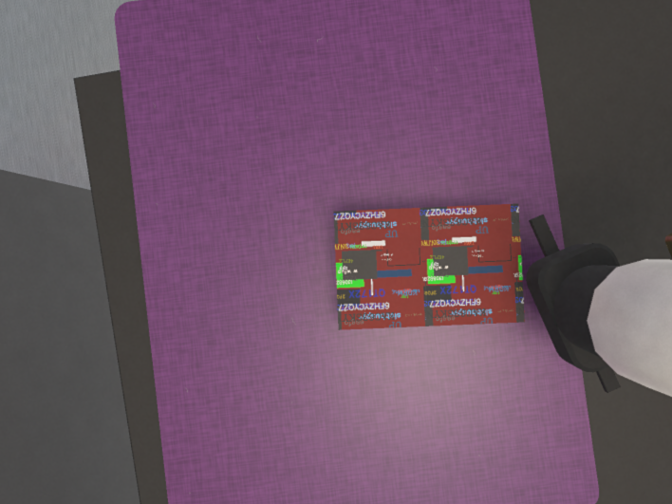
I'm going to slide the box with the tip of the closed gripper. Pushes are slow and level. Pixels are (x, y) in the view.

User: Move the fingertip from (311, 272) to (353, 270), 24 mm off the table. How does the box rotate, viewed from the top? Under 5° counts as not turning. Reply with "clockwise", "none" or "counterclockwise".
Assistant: none
